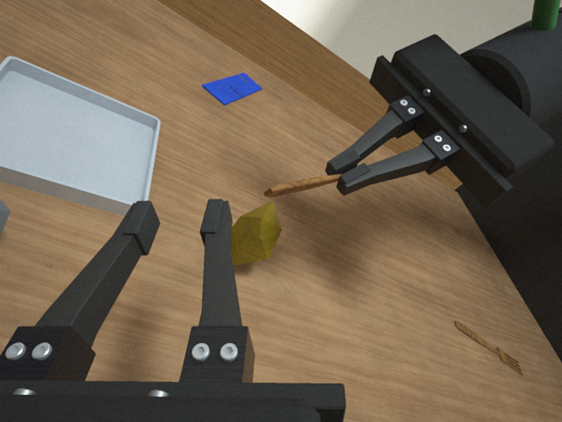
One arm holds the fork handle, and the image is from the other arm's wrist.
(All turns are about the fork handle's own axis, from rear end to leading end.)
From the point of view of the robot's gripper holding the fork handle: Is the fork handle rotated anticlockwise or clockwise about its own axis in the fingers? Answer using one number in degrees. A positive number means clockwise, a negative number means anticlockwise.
-16
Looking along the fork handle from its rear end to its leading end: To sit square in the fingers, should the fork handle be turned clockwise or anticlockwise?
Clockwise
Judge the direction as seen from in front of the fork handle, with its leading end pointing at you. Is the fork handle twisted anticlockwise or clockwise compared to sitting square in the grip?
Clockwise
